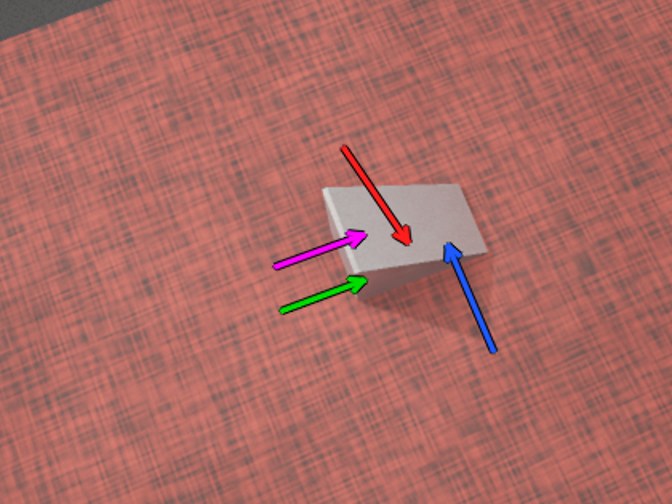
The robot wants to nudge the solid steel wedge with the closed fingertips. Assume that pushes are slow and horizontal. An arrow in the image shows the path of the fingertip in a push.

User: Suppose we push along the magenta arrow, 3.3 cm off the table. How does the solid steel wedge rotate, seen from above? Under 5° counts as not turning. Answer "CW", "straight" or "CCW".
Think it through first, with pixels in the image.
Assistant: The push goes from [275, 266] to [362, 235].
In the image, it goes mostly right.
The center of mass is at [391, 238]. Projected to the push's height, it's at [392, 225].
The push's line passes through the center of mass.
Pushing right, through the center of mass, slides it with almost no turn.
Answer: straight
